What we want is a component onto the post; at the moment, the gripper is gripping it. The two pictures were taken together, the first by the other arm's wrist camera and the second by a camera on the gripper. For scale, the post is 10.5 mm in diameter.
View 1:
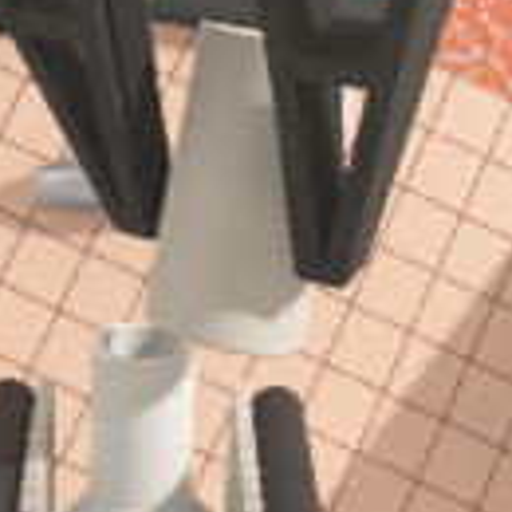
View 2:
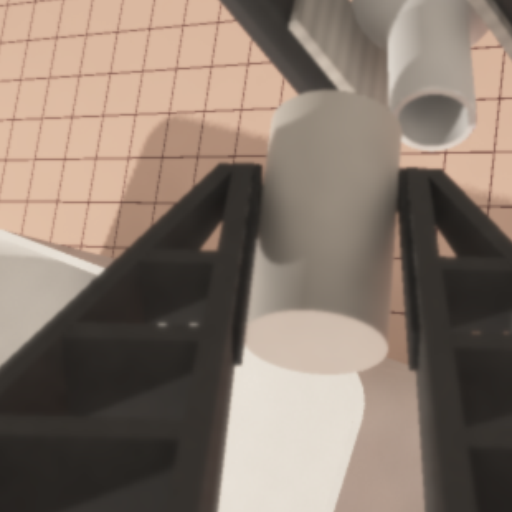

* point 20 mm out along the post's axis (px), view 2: [440, 245]
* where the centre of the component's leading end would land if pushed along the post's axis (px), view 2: [337, 96]
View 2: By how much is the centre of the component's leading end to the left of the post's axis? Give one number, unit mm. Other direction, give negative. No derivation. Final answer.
11
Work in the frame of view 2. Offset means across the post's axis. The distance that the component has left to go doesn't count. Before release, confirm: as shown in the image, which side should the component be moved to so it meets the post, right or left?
Right
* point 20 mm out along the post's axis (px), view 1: [147, 149]
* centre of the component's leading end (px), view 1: [221, 330]
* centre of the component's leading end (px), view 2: [336, 127]
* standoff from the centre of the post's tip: 5 mm
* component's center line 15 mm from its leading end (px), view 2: [325, 240]
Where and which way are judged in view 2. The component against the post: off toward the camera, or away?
toward the camera
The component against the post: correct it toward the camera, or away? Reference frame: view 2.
away
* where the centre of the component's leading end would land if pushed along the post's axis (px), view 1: [219, 383]
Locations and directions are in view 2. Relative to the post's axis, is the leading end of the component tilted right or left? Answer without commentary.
right
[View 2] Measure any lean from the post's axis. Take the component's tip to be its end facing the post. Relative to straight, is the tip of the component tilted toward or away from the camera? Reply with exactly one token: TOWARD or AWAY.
TOWARD
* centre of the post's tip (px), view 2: [433, 120]
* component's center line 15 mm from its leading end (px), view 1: [255, 173]
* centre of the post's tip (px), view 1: [143, 341]
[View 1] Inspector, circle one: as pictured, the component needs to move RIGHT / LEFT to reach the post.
Left
